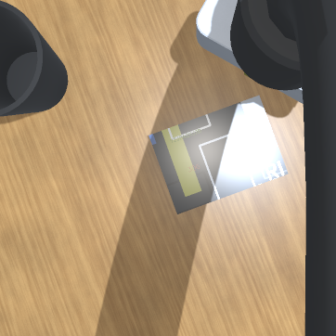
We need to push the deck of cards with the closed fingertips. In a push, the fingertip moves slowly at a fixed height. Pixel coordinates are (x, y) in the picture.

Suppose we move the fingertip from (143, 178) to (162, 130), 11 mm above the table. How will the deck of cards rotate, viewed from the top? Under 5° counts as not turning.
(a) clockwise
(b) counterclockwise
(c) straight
a

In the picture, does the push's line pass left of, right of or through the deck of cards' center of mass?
Left of it

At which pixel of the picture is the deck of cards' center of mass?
(218, 154)
